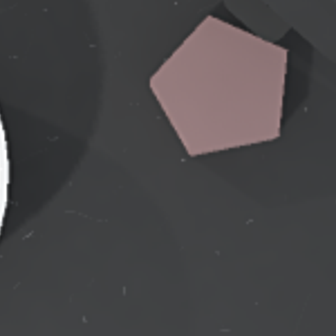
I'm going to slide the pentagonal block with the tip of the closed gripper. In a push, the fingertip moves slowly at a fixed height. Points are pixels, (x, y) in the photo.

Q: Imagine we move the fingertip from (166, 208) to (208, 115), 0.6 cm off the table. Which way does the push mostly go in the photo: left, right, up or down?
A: up

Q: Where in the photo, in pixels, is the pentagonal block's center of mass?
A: (221, 89)

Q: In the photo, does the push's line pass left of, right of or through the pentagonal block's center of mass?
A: Through it

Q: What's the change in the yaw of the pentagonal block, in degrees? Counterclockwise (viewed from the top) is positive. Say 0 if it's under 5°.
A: 0
